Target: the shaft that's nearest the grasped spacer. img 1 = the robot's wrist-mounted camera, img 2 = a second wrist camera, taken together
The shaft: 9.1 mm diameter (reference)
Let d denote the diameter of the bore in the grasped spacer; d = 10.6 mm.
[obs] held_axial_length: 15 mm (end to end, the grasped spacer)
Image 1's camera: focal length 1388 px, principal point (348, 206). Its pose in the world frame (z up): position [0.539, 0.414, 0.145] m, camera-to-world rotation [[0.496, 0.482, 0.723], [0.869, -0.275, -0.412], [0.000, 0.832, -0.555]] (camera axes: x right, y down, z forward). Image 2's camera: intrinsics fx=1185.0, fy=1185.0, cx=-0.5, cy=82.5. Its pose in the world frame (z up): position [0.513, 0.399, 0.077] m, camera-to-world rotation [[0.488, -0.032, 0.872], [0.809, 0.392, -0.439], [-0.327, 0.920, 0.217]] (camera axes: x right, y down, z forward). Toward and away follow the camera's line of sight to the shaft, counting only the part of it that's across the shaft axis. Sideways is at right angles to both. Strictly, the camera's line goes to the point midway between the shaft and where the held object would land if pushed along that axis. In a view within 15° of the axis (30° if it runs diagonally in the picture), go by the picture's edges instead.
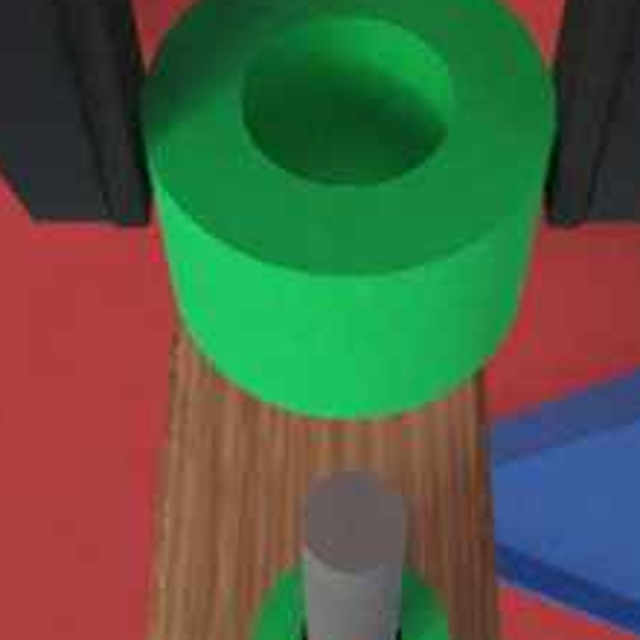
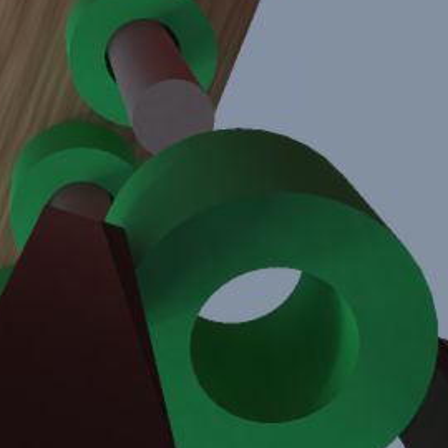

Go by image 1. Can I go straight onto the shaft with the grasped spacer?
Yes. It's lined up and straight, so push it straight on.
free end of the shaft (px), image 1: (353, 520)
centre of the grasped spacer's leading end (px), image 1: (348, 260)
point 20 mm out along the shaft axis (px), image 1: (354, 417)
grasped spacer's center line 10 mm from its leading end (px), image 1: (348, 161)
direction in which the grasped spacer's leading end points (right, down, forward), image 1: [0.00, 0.55, 0.83]
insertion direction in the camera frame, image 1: [0.00, 0.55, 0.83]
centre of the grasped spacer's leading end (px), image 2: (233, 257)
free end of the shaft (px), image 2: (173, 119)
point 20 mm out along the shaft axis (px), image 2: (199, 173)
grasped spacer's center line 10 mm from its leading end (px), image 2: (258, 311)
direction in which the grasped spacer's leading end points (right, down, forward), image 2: [0.02, -0.22, 0.97]
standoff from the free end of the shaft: 41.7 mm
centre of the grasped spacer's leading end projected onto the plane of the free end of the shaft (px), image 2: (168, 118)
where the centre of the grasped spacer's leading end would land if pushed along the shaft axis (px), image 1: (347, 521)
